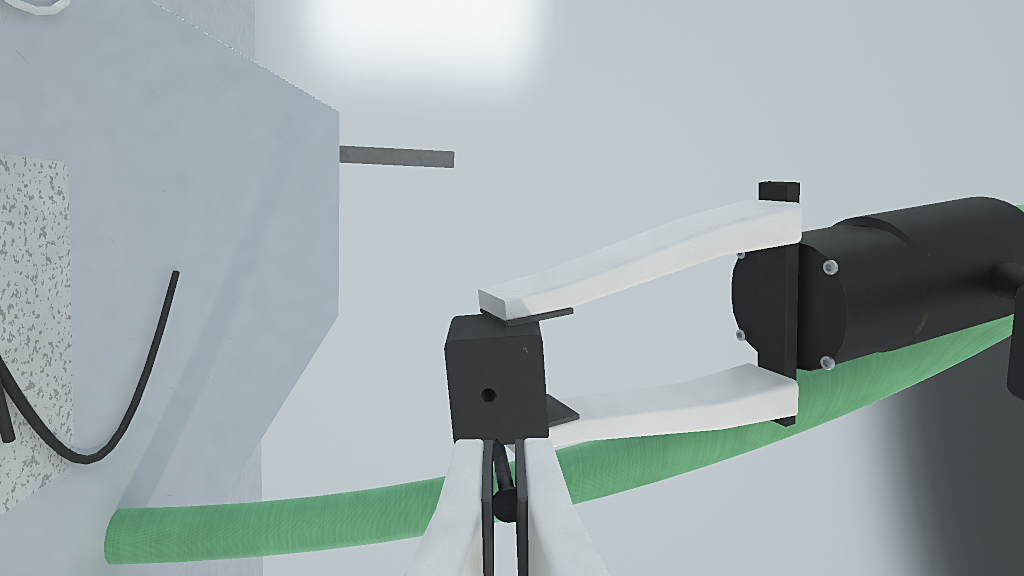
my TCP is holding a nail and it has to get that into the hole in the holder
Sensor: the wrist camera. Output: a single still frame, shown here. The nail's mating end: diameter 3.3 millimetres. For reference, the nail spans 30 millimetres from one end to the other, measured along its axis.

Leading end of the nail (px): [496, 440]
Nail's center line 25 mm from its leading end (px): [507, 493]
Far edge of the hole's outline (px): [488, 402]
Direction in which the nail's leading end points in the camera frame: [-0.11, -0.20, 0.97]
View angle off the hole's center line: 22 deg
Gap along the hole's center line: 23.7 mm
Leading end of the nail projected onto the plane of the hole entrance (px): [496, 401]

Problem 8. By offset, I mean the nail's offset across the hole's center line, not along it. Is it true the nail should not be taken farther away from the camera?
Yes

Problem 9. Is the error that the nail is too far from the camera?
Yes

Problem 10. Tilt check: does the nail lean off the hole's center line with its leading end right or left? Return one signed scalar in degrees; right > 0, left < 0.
-6

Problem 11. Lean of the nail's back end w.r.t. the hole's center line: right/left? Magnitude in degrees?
Right, 6 deg

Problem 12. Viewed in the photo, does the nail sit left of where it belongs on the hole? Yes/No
No

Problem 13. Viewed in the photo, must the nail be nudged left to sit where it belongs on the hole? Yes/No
Yes

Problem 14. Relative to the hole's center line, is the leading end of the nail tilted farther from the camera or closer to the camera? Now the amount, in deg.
Farther, 1 deg

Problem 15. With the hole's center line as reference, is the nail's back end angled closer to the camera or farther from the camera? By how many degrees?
Closer, 1 deg

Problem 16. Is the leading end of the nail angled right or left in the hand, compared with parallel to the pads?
Left
